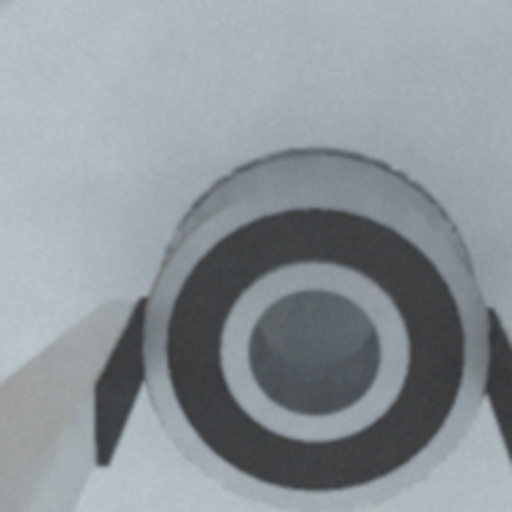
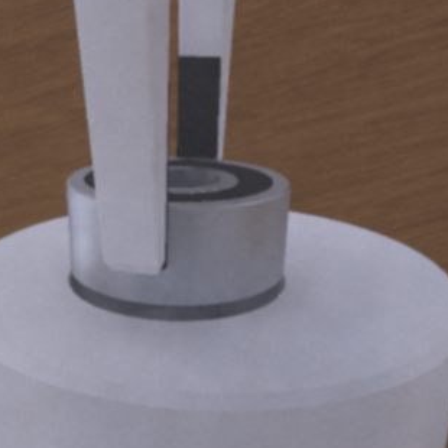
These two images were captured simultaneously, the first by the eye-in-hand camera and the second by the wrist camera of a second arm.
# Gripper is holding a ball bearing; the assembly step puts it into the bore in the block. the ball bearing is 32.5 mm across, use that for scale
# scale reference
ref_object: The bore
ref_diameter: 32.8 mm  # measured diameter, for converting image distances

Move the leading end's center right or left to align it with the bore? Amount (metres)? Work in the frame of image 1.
0.000 m

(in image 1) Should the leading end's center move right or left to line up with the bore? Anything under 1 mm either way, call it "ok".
ok

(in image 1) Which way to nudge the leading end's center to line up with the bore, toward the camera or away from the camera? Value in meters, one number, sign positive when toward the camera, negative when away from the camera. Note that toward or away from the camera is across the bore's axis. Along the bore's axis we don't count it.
0.000

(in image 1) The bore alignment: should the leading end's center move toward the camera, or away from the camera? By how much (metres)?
0.000 m
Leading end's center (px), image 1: (315, 309)
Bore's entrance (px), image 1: (315, 303)
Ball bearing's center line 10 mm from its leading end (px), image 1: (314, 342)
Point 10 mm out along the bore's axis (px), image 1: (315, 335)
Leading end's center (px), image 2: (177, 262)
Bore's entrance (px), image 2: (177, 274)
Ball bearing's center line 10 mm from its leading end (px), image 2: (178, 198)
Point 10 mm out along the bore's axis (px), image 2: (178, 212)
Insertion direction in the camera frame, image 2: [-0.02, 0.94, 0.35]
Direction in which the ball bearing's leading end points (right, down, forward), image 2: [-0.02, 0.94, 0.35]
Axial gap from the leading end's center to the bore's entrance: 0.002 m
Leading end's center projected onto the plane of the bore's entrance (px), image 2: (177, 274)
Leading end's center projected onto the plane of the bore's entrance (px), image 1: (315, 303)
